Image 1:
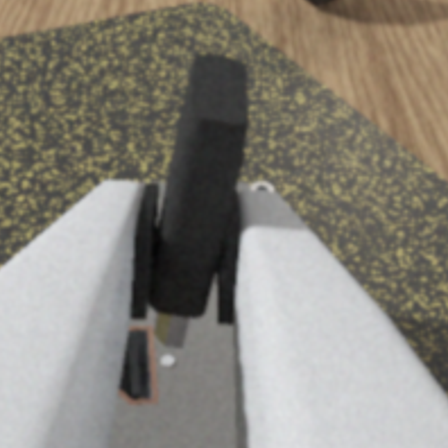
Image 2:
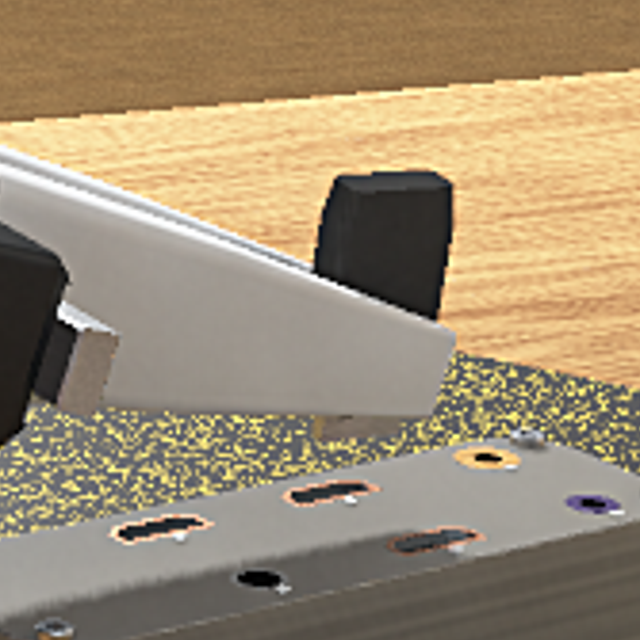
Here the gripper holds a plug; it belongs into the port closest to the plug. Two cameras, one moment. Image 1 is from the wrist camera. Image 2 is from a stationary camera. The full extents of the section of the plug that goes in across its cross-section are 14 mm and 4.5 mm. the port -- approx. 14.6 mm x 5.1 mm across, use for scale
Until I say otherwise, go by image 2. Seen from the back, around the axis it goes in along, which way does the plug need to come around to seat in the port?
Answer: Counterclockwise

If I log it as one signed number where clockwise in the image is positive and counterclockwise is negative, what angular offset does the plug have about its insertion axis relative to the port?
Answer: 8°

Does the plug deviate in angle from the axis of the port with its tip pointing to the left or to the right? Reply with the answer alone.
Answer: Left

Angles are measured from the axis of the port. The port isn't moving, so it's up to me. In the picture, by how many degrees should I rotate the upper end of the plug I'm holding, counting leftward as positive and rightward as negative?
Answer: 5°

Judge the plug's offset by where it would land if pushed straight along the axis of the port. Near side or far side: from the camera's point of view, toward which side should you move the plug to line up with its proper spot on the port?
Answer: Far side

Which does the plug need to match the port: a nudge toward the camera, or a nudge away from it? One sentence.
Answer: It needs a nudge away from the camera.

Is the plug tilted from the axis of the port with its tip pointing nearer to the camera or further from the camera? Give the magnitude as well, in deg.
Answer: Further, 5 degrees

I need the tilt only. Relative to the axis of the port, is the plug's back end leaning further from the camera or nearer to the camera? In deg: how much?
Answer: Nearer, 5 degrees

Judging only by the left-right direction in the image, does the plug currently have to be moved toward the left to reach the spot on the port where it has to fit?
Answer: Yes

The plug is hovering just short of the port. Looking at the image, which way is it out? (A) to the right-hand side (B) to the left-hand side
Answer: A
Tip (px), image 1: [170, 314]
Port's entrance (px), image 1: [134, 363]
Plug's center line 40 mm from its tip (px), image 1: [218, 94]
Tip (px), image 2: [351, 433]
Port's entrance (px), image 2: [327, 492]
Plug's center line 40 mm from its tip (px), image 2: [393, 188]
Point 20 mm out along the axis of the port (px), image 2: [336, 368]
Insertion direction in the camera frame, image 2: [-0.06, 0.97, 0.25]
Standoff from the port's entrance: 11.2 mm
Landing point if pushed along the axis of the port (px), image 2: [347, 502]
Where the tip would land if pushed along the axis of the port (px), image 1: [167, 364]

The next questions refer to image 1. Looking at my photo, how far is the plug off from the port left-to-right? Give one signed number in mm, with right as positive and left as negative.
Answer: +5.3 mm

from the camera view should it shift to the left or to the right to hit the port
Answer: to the left
